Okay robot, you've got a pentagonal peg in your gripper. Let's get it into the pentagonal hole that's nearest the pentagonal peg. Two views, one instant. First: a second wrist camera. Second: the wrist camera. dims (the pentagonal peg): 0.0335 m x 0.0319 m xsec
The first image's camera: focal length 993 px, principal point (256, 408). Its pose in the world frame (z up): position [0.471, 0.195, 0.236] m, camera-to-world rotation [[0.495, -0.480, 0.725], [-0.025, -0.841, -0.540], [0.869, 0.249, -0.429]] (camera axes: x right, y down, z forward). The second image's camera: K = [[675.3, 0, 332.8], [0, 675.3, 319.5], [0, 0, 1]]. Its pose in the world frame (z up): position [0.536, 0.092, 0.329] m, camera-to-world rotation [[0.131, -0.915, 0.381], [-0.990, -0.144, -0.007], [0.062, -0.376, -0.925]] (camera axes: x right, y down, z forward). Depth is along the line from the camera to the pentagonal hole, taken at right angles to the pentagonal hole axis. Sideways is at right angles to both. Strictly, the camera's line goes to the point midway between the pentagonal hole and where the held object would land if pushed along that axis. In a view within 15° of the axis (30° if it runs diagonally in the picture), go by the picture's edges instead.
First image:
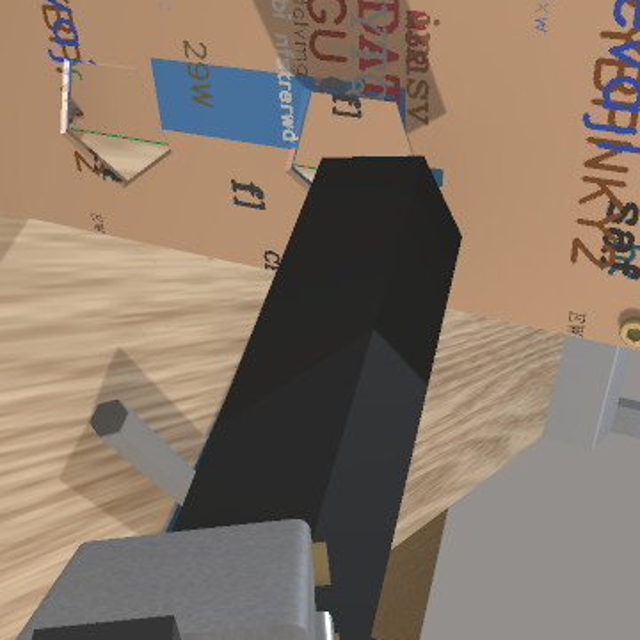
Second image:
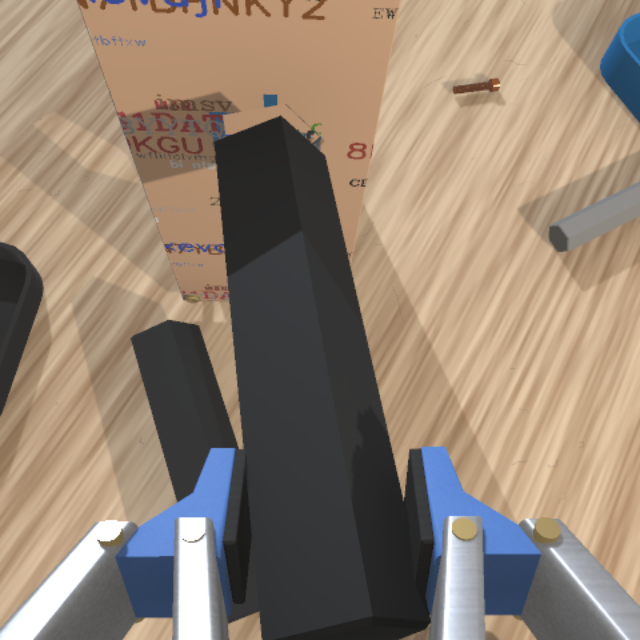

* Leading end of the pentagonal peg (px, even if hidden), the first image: (381, 211)
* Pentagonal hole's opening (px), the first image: (352, 159)
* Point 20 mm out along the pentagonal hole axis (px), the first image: (312, 198)
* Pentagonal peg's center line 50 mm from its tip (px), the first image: (326, 382)
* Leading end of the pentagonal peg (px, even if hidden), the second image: (266, 159)
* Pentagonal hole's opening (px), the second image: (268, 139)
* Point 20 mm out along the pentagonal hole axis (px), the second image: (266, 190)
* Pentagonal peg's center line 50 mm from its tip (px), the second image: (287, 292)
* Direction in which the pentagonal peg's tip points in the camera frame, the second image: [-0.16, -0.82, 0.55]
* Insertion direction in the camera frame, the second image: [-0.01, -0.93, 0.38]
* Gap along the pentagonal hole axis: 19.2 mm
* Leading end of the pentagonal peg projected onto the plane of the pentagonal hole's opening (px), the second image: (268, 108)
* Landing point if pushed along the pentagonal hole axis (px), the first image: (416, 171)
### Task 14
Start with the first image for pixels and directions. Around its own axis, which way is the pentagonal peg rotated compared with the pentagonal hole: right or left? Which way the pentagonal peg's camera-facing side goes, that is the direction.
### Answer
Left
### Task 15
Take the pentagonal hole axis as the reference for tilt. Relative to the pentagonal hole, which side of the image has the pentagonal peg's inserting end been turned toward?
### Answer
Left
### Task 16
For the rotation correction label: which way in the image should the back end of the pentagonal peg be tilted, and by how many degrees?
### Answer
Left, 15°
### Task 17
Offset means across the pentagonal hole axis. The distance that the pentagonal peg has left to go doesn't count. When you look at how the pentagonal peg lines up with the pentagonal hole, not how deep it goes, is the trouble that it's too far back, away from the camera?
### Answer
No
